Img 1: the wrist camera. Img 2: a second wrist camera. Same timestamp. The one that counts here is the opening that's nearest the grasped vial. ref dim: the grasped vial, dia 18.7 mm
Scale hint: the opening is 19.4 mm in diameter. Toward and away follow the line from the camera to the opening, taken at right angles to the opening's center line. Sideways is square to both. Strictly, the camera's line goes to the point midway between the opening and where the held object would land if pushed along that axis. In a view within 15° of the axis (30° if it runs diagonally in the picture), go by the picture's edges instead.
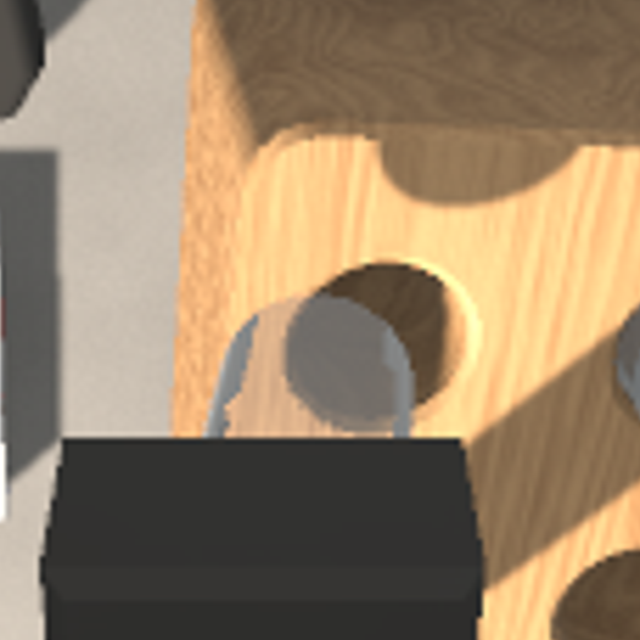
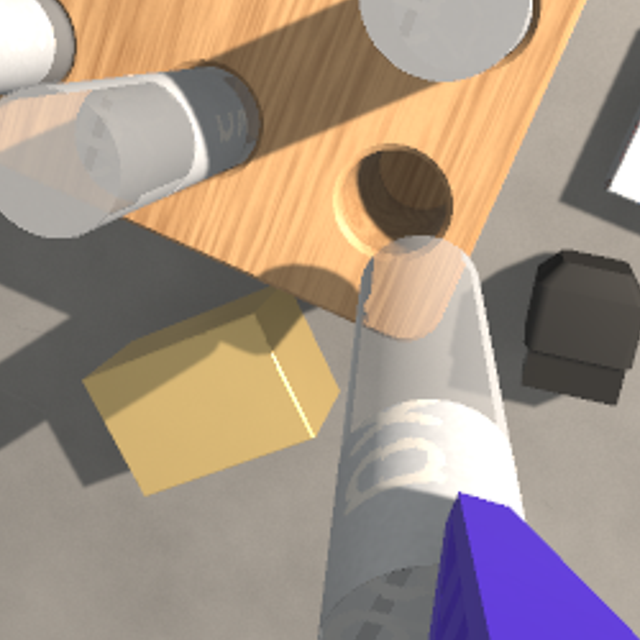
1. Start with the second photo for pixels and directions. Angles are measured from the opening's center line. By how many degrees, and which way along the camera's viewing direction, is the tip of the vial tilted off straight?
3° toward the camera
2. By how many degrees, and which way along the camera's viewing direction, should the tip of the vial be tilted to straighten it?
3° away from the camera
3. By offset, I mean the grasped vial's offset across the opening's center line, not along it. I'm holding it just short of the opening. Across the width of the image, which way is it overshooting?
To the right.
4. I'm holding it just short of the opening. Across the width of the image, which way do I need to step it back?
To the left.
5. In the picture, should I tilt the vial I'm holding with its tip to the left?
No
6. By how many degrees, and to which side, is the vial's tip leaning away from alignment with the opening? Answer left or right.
13 degrees, left
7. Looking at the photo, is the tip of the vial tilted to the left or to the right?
To the left.
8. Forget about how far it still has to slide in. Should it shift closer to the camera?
Yes
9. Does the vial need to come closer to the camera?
Yes.
